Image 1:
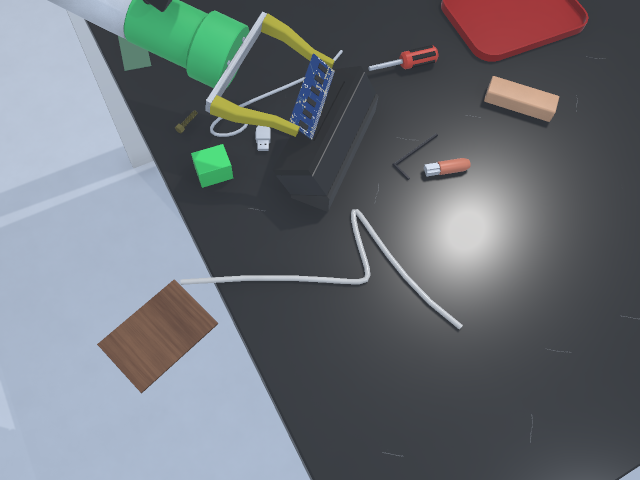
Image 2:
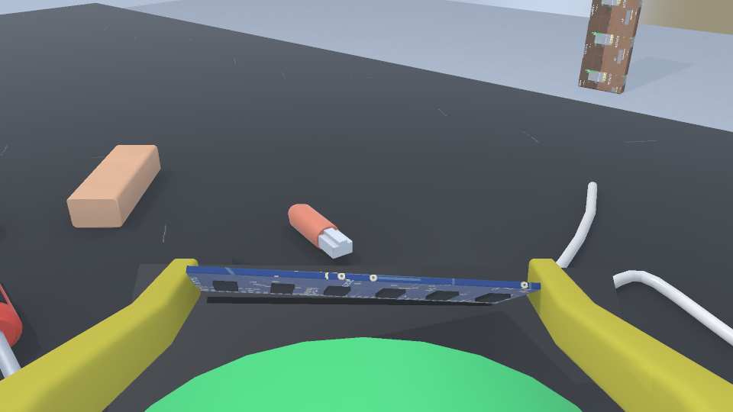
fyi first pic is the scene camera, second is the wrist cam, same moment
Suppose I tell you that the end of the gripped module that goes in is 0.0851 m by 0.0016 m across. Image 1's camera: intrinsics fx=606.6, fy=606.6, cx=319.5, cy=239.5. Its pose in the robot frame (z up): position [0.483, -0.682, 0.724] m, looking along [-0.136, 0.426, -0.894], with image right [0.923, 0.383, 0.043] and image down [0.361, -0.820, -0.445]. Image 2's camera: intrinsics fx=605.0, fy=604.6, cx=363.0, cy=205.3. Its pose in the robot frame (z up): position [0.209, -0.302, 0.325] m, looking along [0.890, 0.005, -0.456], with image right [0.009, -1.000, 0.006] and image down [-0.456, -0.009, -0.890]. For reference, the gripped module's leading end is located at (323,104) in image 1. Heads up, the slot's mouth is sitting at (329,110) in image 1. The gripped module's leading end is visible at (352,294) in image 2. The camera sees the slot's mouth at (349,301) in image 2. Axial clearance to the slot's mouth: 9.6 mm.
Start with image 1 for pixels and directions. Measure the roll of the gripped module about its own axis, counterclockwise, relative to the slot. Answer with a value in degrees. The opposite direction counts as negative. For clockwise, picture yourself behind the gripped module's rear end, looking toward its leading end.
0.6
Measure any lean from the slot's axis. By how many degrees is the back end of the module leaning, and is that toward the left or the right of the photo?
17.4°, toward the left.
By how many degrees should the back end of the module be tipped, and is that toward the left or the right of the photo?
17.4°, toward the right.
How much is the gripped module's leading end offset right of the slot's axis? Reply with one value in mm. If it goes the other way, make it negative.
-2
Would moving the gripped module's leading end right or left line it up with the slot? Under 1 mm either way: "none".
Right
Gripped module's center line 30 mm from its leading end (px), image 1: (302,88)
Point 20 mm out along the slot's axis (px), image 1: (320,96)
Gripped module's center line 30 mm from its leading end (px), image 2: (371,279)
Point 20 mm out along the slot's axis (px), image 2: (347,273)
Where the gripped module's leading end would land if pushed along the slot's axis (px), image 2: (353,307)
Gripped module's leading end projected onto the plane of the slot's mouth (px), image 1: (327,111)
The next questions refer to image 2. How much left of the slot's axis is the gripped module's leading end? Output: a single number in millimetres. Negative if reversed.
-1
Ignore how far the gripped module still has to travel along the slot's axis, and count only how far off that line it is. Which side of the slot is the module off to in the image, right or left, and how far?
Right, 1 mm
